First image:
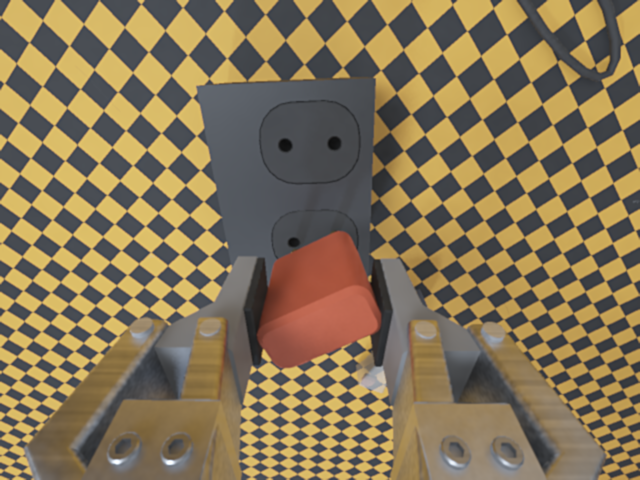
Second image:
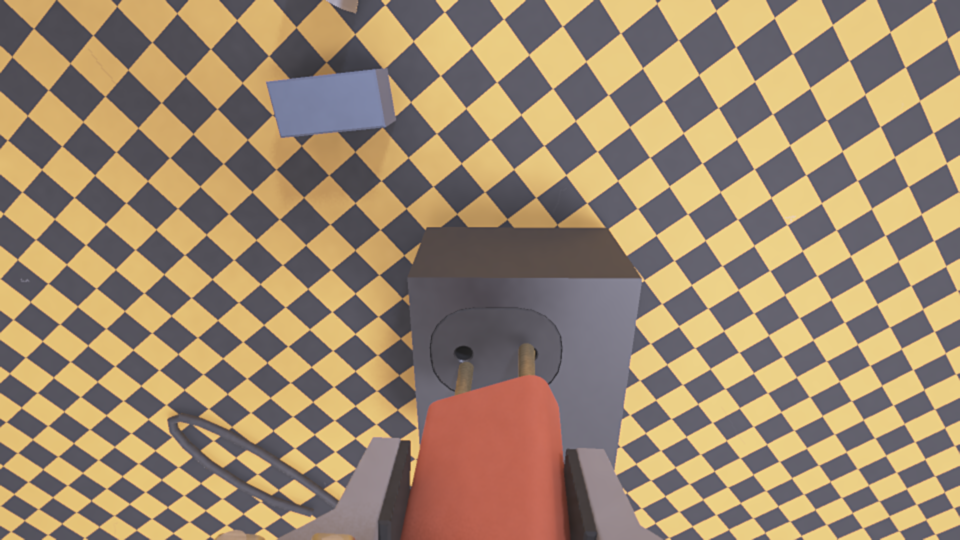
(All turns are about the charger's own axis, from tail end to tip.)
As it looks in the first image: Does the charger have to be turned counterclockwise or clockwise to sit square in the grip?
clockwise

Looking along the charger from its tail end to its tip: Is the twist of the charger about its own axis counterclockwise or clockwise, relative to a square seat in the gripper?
counterclockwise

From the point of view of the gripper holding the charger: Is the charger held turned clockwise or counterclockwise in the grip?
counterclockwise

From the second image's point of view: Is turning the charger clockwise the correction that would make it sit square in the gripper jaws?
yes
